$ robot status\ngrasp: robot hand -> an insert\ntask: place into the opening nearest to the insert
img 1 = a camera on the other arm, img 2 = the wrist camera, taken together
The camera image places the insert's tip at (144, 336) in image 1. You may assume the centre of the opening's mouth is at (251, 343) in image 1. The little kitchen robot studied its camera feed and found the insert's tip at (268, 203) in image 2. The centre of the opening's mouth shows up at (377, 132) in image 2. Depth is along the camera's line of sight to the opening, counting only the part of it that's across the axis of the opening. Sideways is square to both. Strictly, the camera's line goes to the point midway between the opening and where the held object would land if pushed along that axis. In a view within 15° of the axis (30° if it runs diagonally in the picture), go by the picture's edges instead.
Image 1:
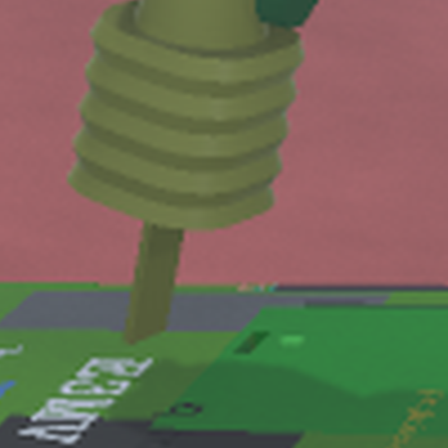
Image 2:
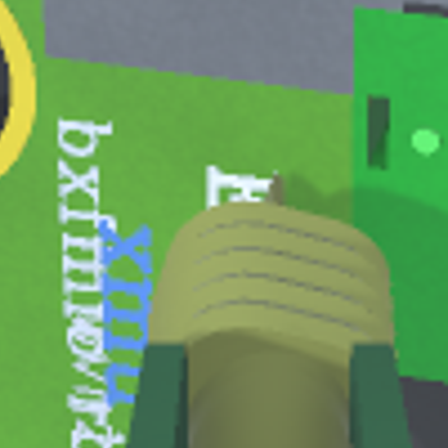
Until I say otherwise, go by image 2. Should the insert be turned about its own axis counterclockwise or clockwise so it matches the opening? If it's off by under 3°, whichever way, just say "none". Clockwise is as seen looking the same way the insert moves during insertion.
counterclockwise

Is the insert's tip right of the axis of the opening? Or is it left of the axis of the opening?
left

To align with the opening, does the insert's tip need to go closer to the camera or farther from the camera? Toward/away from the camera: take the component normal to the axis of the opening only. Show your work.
Image 2: tip at (268, 203), opening at (377, 132)
Image 1: tip at (144, 336), opening at (251, 343)
Let g be the gap along the axis, d the offset away from image 2's camera, and s the offset to the right in image 2
s ≈ -4.9 mm
In image 2 it looks 8.1 mm out along the axis: 0.52 g + 0.85 d + 0.02 s = 8.1
In image 1 it looks 1.4 mm out along the axis: 0.95 g - 0.24 d - 0.21 s = 1.4
Solving: g = 2.4 mm, d = 8.1 mm
So: closer
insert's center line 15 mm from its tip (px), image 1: (174, 169)
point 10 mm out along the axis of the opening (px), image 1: (244, 230)
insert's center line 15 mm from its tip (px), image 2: (268, 319)
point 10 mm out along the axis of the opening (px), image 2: (346, 201)
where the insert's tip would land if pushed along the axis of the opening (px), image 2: (277, 186)
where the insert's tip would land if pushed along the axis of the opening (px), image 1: (146, 363)
